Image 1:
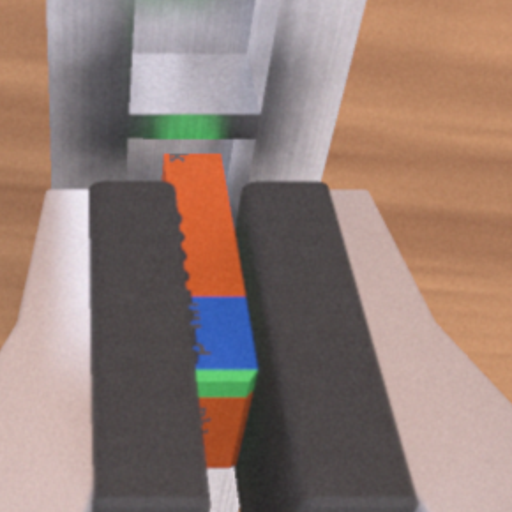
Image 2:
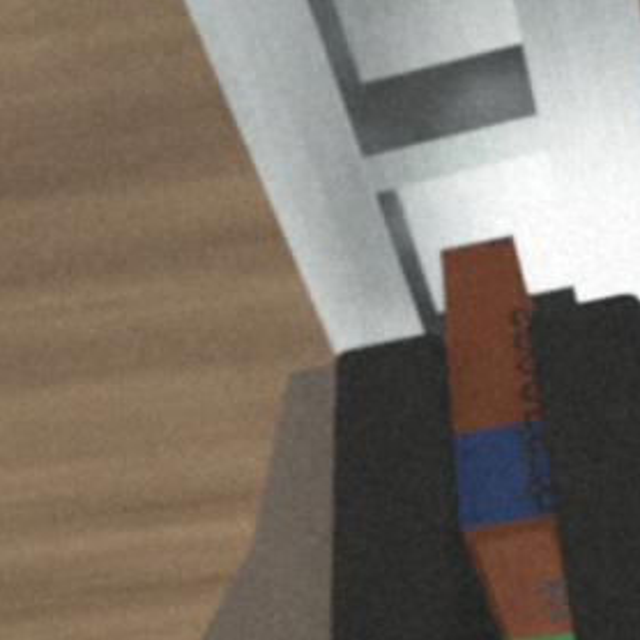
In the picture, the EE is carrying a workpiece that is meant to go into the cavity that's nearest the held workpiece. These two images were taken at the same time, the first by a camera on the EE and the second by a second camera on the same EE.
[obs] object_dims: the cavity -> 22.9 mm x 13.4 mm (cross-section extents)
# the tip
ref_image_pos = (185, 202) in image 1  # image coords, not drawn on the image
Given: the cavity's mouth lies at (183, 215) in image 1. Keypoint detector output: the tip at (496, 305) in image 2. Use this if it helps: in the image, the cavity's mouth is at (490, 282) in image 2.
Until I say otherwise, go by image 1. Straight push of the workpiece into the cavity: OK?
Yes. It's lined up and straight, so slide it straight in.
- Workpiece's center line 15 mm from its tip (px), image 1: (198, 306)
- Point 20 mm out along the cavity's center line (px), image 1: (199, 360)
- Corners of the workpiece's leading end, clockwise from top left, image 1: (169, 154), (213, 154), (200, 245), (160, 245)
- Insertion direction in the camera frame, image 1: [0.00, -0.70, 0.72]
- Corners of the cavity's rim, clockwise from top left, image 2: (374, 193), (546, 152), (593, 361), (444, 391)
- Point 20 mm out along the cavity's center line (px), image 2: (514, 469)
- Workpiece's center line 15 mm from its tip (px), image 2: (512, 440)
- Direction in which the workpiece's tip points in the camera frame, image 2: [0.00, -0.69, 0.72]
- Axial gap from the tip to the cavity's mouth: 0.2 mm
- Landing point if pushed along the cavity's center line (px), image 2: (495, 303)
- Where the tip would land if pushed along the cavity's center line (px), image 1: (185, 200)
